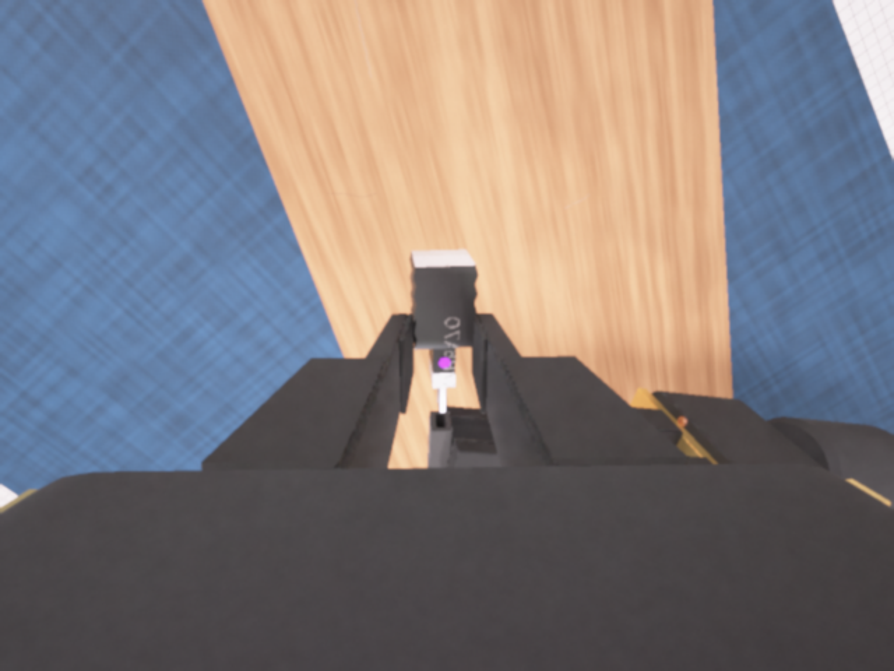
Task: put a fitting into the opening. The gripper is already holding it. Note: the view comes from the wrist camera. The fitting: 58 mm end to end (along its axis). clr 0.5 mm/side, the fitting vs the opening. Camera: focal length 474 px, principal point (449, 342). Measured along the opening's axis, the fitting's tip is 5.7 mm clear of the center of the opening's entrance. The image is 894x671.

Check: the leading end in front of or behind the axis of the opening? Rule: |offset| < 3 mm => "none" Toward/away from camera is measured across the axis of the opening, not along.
none
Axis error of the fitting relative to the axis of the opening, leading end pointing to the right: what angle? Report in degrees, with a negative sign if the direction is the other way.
2.4
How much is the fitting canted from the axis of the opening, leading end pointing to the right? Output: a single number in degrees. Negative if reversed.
2.4
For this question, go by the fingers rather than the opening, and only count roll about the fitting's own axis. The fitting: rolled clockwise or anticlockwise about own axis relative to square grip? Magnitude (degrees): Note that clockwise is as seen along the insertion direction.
6.5 degrees anticlockwise
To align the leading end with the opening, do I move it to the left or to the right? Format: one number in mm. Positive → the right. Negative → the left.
-0.2
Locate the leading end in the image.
(441, 407)
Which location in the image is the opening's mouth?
(440, 420)
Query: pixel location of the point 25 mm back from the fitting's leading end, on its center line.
(441, 348)
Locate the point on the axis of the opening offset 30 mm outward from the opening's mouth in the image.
(444, 351)
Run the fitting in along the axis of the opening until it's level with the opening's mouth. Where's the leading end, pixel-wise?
(441, 419)
